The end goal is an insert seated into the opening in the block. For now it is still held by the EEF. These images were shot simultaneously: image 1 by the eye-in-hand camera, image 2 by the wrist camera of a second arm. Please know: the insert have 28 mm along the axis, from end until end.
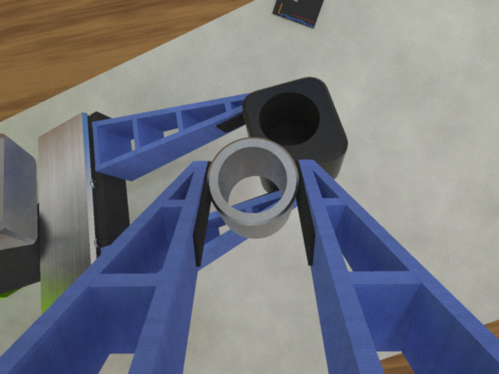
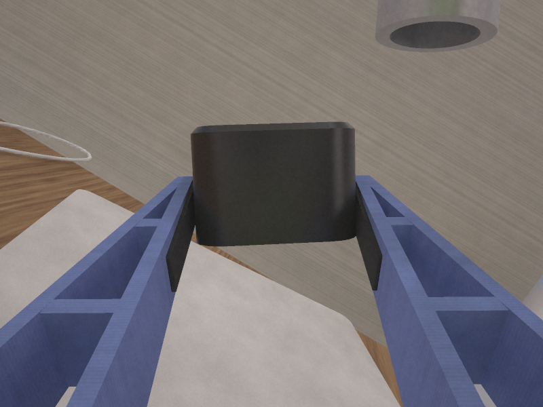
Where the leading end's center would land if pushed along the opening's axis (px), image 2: [432, 116]
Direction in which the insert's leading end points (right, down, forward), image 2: [-0.06, 0.99, 0.08]
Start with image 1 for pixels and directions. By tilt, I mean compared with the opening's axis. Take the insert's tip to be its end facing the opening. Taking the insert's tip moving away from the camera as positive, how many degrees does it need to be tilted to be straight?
-5°
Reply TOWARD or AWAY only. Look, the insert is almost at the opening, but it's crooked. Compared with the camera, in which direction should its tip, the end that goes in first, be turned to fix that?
TOWARD
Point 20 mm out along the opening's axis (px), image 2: [260, 50]
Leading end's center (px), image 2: [433, 36]
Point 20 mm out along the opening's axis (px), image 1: [289, 90]
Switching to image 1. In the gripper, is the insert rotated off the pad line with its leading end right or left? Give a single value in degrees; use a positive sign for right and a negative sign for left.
2
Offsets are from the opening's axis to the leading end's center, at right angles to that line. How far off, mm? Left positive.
15 mm
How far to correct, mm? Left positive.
-15 mm
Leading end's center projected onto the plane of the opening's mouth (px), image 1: [259, 215]
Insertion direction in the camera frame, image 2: [0.03, 0.99, 0.11]
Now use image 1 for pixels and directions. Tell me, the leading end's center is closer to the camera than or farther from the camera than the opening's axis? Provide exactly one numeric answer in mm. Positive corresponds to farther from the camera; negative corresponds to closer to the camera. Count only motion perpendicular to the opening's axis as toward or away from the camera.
-40
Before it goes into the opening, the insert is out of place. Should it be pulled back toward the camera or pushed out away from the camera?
Pushed out
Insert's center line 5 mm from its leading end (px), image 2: [435, 12]
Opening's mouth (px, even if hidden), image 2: [263, 128]
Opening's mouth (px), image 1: [289, 118]
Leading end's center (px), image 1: [255, 202]
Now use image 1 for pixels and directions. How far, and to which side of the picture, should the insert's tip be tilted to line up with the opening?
3° to the right
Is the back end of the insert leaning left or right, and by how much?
Right, 3°
